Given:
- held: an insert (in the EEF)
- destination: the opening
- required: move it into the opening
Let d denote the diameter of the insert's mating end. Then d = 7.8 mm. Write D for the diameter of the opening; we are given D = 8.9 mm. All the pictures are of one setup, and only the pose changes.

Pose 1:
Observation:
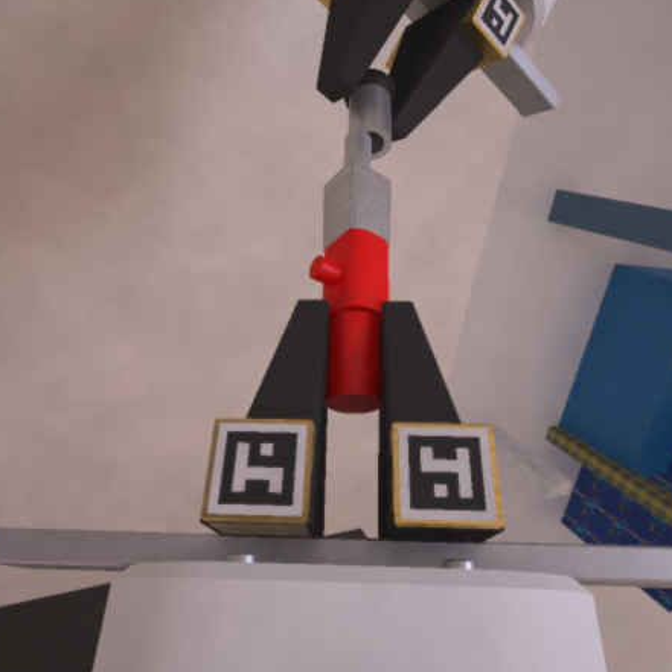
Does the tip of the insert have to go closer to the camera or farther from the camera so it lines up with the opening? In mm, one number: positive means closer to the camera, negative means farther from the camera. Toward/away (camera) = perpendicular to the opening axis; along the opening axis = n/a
-5.3

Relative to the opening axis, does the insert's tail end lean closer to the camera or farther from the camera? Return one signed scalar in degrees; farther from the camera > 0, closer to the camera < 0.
0
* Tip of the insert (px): (357, 139)

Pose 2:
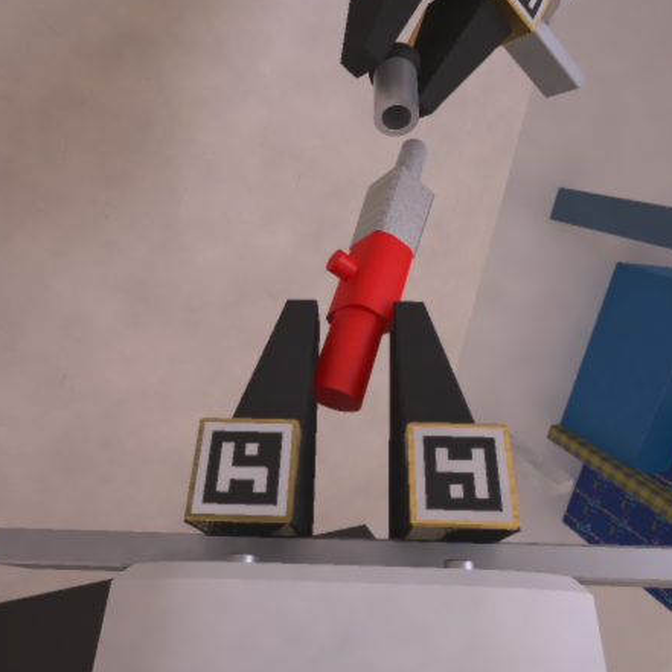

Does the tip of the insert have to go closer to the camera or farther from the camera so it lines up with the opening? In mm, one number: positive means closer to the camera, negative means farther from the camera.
3.0

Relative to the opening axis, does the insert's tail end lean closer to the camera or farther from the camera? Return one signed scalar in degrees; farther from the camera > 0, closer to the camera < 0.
-3
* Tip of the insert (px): (414, 149)
